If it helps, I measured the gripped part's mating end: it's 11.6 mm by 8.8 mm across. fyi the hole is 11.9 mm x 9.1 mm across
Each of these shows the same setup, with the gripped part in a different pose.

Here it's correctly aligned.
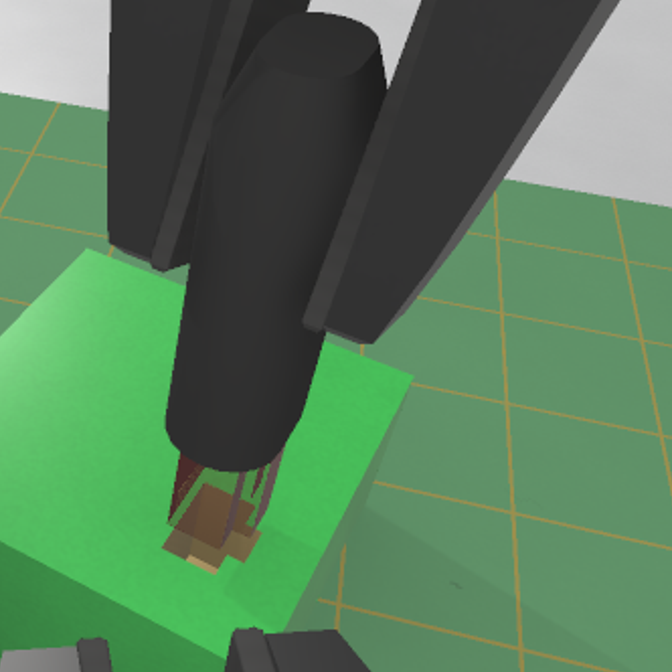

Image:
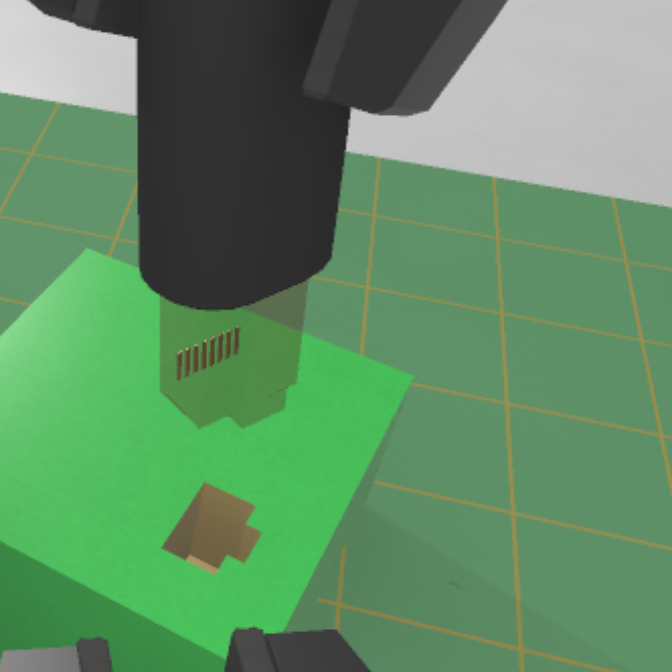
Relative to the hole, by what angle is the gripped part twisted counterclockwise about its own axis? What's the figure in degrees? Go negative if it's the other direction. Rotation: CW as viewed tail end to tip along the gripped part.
-29

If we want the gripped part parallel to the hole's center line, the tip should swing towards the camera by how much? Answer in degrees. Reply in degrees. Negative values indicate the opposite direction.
-2

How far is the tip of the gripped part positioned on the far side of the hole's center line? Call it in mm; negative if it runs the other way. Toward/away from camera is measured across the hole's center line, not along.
-4.5
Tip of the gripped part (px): (227, 388)

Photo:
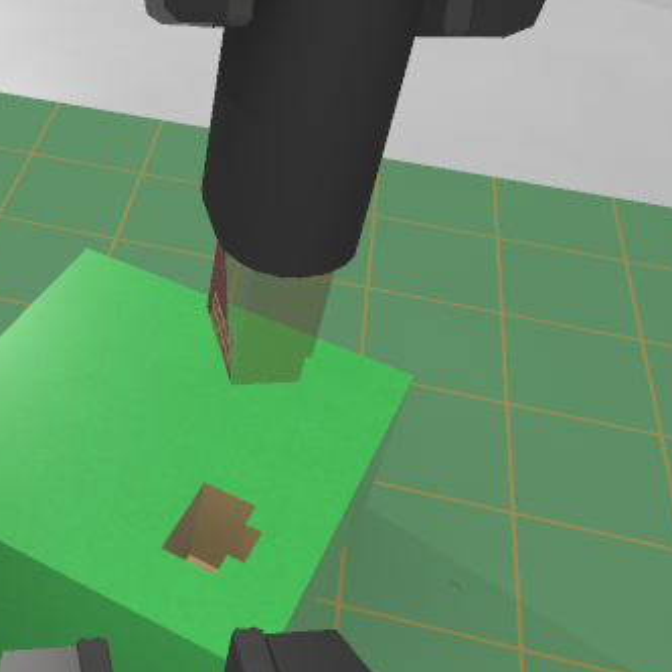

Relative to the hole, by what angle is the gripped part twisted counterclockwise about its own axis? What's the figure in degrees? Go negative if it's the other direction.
37

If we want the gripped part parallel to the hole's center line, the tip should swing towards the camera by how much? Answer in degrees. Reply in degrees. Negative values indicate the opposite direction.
0

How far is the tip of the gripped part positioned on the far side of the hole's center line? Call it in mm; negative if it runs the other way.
0.1
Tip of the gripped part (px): (250, 344)

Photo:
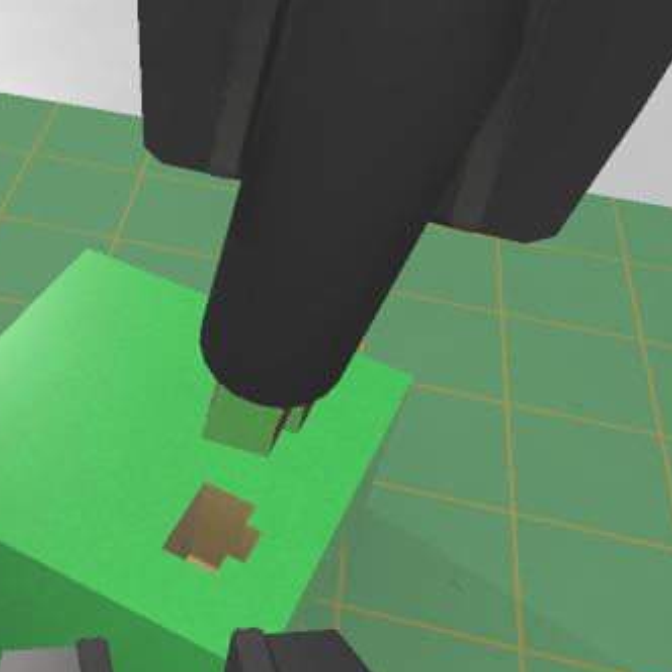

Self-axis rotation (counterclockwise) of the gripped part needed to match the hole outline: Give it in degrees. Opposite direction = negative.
-14

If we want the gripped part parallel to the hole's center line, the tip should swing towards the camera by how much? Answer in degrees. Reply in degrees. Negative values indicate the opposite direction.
18

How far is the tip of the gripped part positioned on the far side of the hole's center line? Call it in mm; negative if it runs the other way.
-4.2
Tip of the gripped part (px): (247, 397)

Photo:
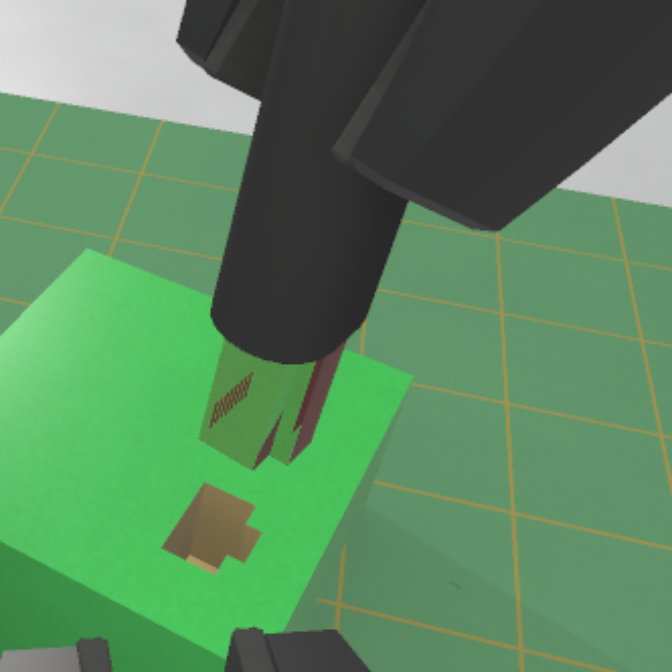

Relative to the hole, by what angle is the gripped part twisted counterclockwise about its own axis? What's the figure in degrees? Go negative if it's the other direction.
-8

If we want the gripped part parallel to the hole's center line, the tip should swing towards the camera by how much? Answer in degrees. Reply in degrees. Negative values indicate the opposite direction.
-6

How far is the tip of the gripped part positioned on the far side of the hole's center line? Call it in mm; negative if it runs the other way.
-0.6
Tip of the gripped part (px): (253, 430)

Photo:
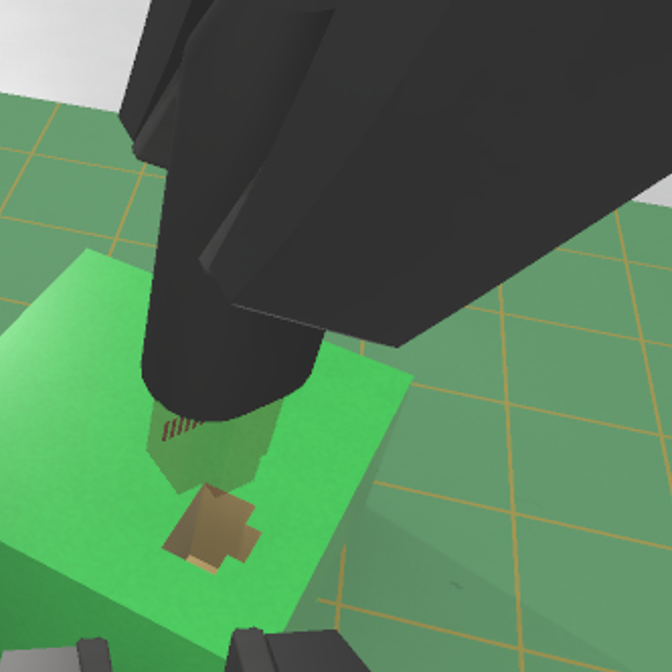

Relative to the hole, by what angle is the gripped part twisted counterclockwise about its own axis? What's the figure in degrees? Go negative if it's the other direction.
-30

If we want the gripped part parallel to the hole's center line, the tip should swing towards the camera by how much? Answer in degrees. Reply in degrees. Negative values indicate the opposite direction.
6
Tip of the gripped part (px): (206, 453)

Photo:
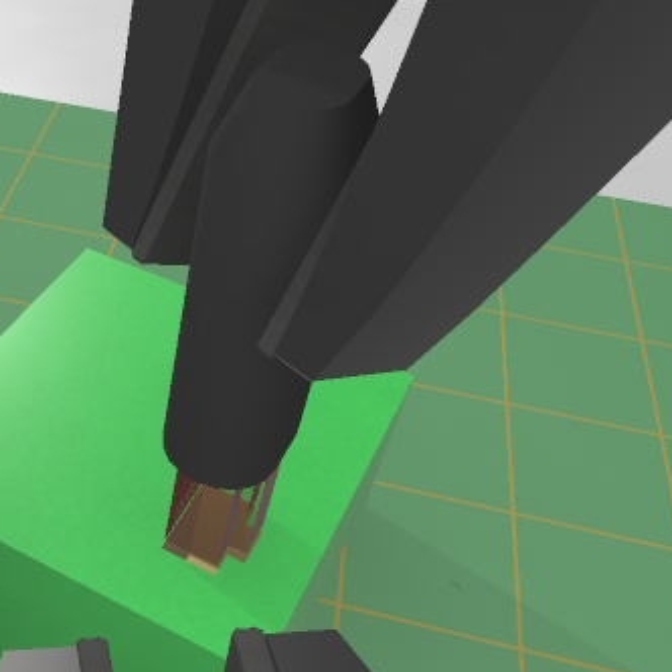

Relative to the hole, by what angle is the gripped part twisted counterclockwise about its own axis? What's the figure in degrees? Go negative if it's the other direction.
0

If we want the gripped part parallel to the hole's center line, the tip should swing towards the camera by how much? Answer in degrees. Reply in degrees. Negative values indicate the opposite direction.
0

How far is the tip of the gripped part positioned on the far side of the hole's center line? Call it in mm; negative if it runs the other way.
-0.1
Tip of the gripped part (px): (211, 519)
